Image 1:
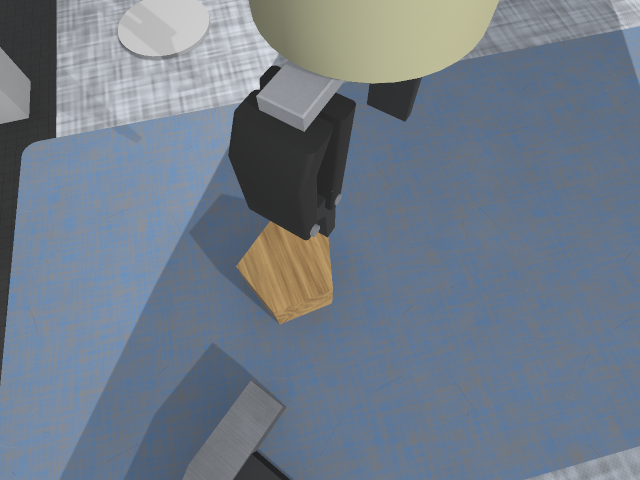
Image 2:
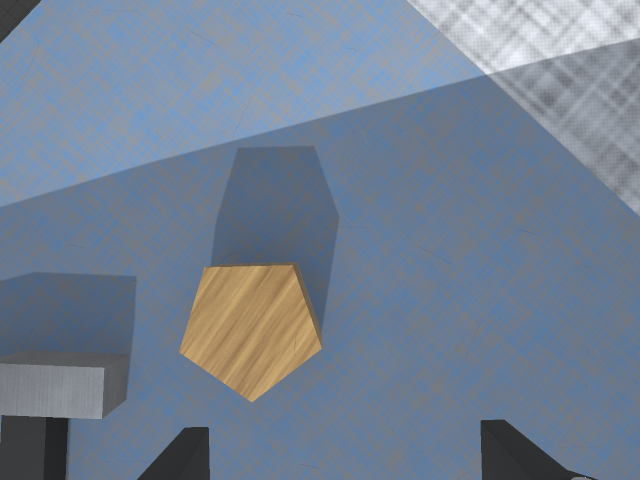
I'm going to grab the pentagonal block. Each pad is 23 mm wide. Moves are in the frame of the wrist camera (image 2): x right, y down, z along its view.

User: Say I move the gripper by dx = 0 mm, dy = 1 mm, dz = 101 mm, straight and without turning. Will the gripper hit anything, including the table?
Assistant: Yes.

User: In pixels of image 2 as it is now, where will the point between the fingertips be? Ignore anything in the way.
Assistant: (333, 358)

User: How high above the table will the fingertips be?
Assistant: 17 mm
